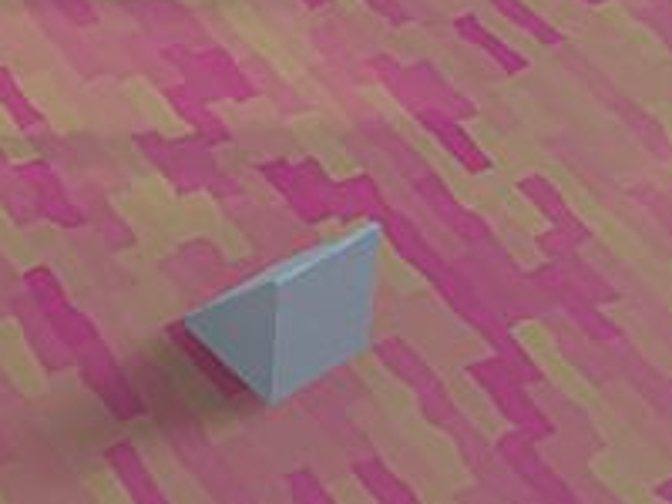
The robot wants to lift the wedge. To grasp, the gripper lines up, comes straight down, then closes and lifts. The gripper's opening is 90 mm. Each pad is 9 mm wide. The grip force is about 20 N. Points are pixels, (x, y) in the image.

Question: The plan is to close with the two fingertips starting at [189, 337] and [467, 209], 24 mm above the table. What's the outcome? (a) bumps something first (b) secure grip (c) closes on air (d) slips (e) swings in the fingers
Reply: b
